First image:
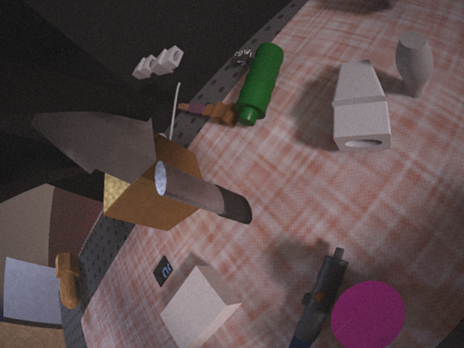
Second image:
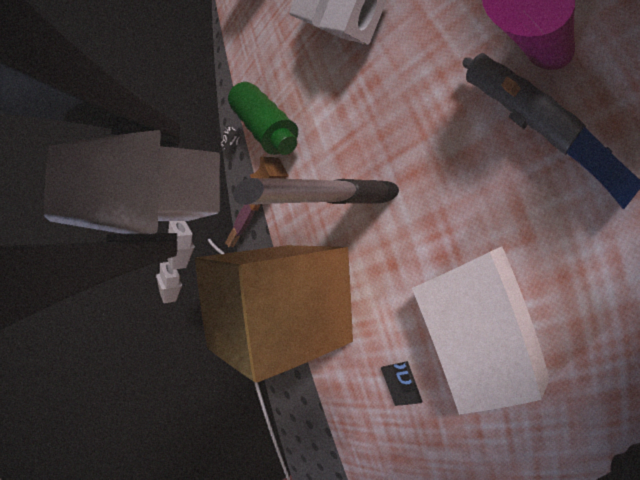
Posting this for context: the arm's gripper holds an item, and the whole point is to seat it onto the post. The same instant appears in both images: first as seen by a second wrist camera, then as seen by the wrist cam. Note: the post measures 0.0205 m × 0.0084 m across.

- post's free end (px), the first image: (160,177)
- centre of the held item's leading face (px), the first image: (141,149)
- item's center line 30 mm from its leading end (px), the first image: (87,118)
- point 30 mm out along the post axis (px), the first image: (104,153)
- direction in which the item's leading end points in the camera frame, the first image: [0.54, 0.36, 0.76]
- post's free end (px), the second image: (247,191)
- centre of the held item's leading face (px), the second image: (201,190)
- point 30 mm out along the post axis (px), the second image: (157,194)
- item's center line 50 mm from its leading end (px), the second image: (51,186)
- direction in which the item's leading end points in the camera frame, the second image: [0.74, -0.03, 0.67]
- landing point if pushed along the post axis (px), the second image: (232,189)
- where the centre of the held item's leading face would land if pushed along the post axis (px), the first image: (160,158)
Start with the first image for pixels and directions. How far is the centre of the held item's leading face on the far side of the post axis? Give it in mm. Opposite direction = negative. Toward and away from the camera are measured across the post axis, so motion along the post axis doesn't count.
6.6
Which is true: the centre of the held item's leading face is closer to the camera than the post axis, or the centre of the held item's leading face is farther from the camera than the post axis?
farther
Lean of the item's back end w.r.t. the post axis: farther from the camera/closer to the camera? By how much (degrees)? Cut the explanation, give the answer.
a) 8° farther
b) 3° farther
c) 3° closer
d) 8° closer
c
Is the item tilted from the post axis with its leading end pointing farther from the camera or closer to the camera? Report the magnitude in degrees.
farther, 3°
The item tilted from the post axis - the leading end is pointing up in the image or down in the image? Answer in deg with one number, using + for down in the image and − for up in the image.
3
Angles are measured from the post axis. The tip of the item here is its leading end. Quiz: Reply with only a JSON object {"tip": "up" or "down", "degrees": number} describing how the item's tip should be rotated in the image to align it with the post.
{"tip": "up", "degrees": 3}
